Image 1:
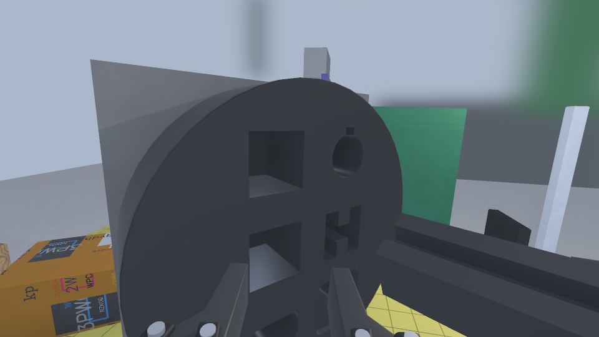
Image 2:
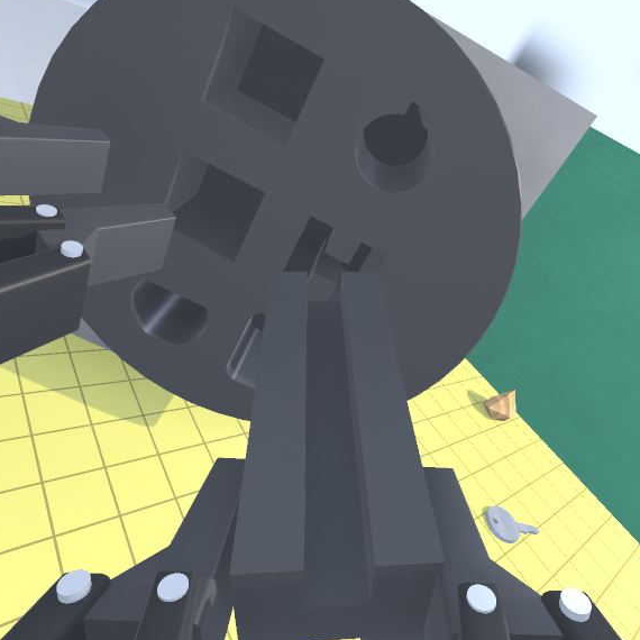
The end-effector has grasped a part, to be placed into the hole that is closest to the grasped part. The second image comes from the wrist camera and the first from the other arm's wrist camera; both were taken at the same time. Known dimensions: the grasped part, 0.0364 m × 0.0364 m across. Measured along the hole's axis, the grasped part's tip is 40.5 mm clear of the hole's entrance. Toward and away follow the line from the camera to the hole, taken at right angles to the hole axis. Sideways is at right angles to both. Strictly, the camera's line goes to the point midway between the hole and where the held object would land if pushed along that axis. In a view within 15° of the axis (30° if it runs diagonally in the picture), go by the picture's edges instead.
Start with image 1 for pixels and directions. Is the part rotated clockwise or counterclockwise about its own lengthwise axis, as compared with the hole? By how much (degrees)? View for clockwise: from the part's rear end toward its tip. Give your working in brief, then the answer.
Across its tip, its midline runs from [379, 274] to [404, 233]
Matched to the hole, that would run from [378, 264] to [404, 243]
So it's rolled about 24° counterclockwise
So: counterclockwise, 24°
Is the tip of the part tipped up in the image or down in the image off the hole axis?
down
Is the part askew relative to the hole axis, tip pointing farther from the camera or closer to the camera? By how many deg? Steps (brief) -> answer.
If it were straight, the part would be seen about 62° from end-on
It's seen about 71° from end-on
Its rear end leans 71 - 62 = 9° farther from the camera, so its tip points closer to the camera
So: closer, 9°
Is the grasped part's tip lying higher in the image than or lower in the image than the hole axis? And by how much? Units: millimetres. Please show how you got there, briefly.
Tip at [392, 252], hole at [343, 232]
Gap along the axis ≈ 40.5 mm
Pushed straight in, it lands at [345, 229]
Its miss has a component of 3.8 px up in the image
Scale that way ≈ 1.35 px/mm
Offset = 3.8 / 1.35 = 2.8 mm
So: higher, 2.8 mm
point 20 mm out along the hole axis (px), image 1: [364, 243]
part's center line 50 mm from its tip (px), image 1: [490, 290]
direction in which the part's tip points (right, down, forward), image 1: [-0.73, -0.14, 0.67]
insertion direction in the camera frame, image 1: [-0.60, -0.17, 0.78]
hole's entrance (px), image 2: [330, 269]
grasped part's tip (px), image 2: [323, 315]
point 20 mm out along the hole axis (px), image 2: [324, 290]
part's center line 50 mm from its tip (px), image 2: [327, 417]
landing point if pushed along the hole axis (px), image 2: [336, 268]
